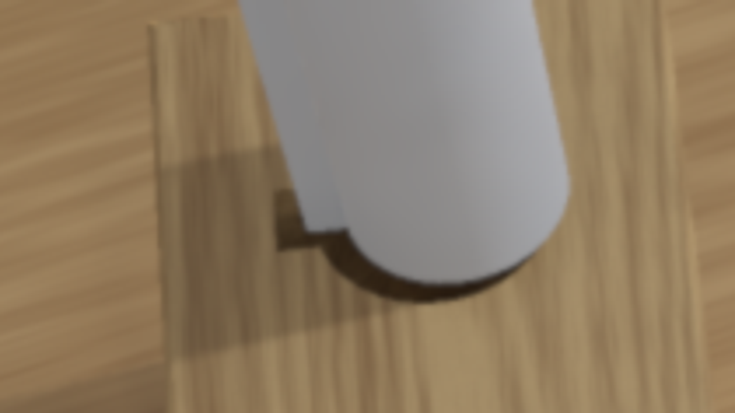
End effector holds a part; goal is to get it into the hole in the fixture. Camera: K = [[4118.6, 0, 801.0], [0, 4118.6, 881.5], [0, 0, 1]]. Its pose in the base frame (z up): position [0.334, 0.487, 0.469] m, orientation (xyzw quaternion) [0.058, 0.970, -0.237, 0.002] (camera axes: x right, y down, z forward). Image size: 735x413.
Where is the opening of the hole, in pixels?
[432, 203]
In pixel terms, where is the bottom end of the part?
[456, 193]
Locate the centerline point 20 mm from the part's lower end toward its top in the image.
[427, 80]
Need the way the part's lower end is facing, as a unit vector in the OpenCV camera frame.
[0.09, 0.51, 0.85]
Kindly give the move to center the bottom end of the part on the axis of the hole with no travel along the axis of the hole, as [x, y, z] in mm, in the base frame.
[3.0, 0.1, 0.0]
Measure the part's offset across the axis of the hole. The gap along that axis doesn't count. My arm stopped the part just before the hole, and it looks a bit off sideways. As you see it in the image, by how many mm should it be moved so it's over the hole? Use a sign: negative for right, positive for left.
+3.0 mm
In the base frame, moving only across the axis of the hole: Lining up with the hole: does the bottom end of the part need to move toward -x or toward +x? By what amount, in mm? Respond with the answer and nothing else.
3.0 mm +x
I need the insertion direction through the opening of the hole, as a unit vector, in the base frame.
[0.00, 0.00, -1.00]
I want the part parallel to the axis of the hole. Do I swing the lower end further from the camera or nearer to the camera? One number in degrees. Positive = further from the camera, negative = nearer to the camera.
4
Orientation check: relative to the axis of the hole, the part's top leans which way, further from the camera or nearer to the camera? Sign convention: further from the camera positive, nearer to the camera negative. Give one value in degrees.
4
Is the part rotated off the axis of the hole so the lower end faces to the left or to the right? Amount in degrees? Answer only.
3 deg right
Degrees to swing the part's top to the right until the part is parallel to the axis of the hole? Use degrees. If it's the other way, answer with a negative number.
3
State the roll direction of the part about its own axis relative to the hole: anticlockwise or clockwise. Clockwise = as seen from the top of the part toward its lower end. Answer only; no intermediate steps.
clockwise
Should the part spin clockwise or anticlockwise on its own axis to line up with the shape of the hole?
anticlockwise
